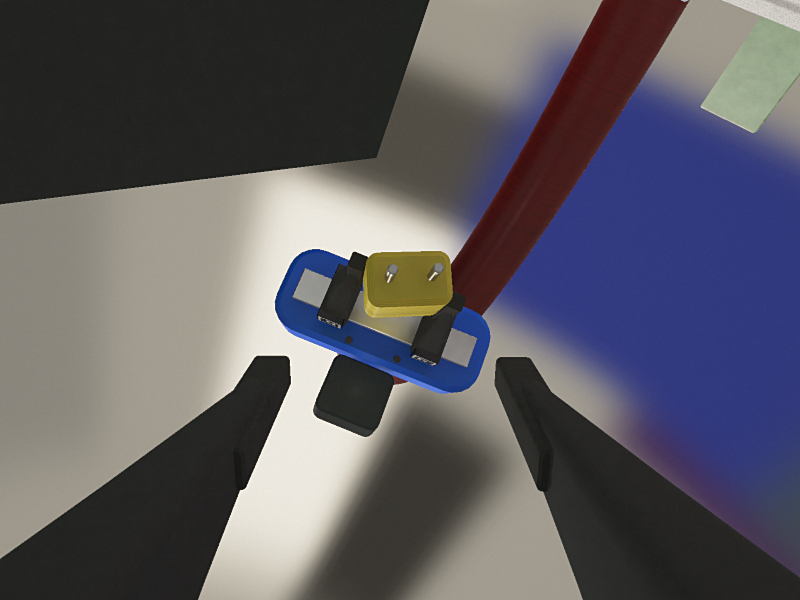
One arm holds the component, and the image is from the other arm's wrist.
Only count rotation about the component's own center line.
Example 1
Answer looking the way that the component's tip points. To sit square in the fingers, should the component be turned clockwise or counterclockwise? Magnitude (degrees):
Counterclockwise, 25°
